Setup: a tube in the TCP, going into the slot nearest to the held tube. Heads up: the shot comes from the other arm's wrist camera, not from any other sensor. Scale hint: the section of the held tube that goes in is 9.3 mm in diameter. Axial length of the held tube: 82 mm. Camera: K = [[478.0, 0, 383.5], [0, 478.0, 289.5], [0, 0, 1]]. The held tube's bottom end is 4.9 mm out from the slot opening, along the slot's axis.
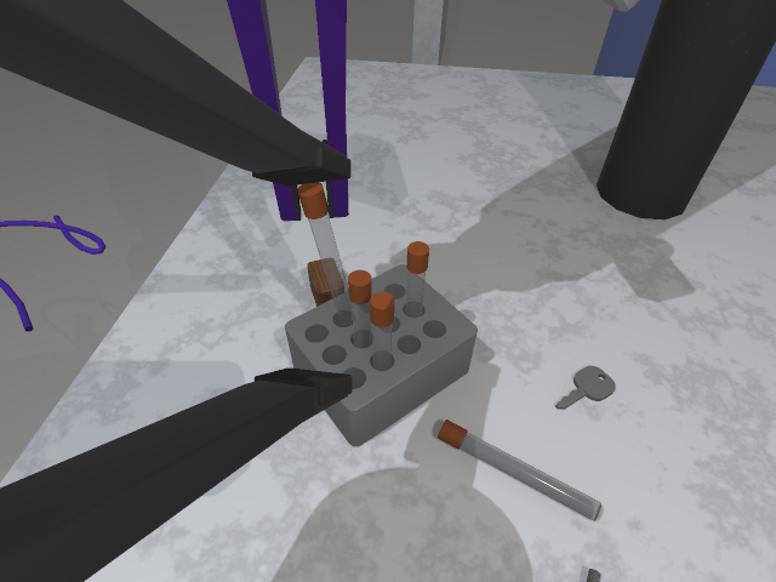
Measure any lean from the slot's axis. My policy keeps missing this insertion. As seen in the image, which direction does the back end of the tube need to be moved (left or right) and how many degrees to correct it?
Right, 8 degrees
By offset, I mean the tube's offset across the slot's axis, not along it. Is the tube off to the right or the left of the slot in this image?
The right
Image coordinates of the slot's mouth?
(344, 318)
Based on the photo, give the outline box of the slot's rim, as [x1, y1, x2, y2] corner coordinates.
[332, 310, 355, 327]
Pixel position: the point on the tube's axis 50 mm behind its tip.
(326, 244)
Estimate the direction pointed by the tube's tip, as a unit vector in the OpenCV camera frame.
[0.13, 0.68, 0.72]
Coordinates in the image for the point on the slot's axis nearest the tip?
(343, 312)
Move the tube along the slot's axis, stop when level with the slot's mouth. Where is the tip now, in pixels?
(346, 318)
